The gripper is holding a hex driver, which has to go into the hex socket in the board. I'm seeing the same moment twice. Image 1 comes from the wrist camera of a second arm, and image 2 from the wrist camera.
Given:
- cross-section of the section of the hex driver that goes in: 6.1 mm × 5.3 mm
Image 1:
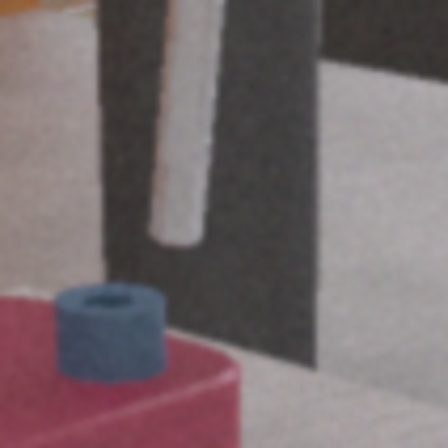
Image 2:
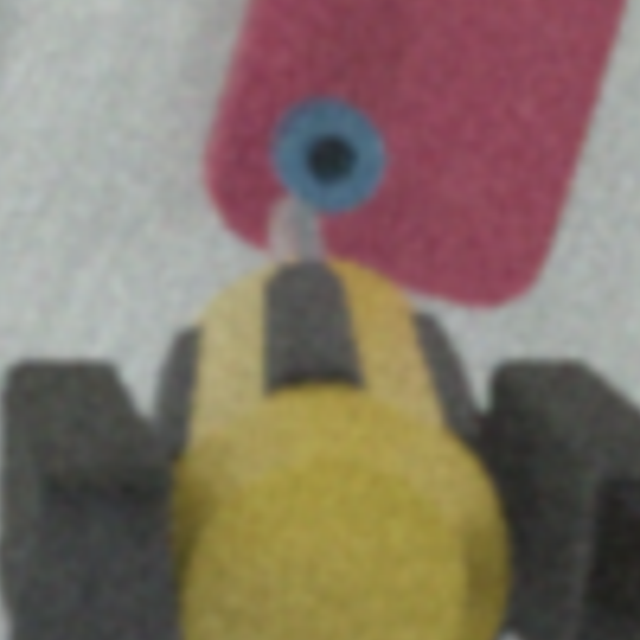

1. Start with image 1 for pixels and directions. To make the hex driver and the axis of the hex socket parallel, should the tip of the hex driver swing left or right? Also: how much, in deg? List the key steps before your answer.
Tip at x=175, y=238
20 mm back along its center line: x=189, y=75
If it were straight, that would be at x=173, y=70
The difference has a component of 16.1 px right
At about 8.65 px/mm, that's 16.1 / 8.65 = 1.9 mm
Its rear end leans asin(1.9 / 20) = 5° that way, so its tip points left
Answer: right, 5 degrees
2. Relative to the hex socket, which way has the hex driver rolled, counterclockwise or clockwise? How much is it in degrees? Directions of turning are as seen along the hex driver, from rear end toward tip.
Can't tell exactly from this view: somewhere between 6 degrees clockwise and 25 degrees counterclockwise. A closer look or another angle would help.
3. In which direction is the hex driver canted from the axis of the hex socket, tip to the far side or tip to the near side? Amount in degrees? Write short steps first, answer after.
If it were straight, the hex driver would be seen about 75° from end-on
It's seen about 69° from end-on
Its rear end leans 75 - 69 = 6° to the near side, so its tip points to the far side
Answer: far side, 6 degrees
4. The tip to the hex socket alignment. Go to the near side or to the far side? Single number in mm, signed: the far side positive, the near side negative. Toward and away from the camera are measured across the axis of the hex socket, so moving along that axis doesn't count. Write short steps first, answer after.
Image 1: tip at x=175, y=238, hex socket at x=109, y=299
Image 2: tip at x=292, y=219, hex socket at x=332, y=159
Let g be the gap along the axis, d the offset away from image 1's camera, and s the offset to the right in image 1
s ≈ 8.0 mm
In image 1 it looks 7.1 mm out along the axis: 0.96 g + 0.28 d = 7.1
In image 2 it looks 2.0 mm out along the axis: 0.24 g + 0.94 d - 0.24 s = 2.0
Solving: g = 6.7 mm, d = 2.5 mm
Answer: -2.5
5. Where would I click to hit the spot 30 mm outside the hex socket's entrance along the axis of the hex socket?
x=103, y=45
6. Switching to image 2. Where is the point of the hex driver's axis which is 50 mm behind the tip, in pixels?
x=301, y=305
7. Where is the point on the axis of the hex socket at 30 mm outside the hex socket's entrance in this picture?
x=377, y=209
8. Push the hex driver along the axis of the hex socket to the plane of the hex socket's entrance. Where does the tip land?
x=284, y=208
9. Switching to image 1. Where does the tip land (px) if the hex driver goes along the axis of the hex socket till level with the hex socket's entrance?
x=176, y=293
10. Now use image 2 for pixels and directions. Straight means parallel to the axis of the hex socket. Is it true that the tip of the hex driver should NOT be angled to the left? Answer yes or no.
no
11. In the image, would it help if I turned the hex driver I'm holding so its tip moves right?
No
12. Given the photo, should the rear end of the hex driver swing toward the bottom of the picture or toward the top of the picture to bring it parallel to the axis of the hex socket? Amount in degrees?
down, 2 degrees
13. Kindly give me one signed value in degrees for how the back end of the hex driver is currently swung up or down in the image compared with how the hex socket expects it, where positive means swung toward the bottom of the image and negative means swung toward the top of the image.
-2°
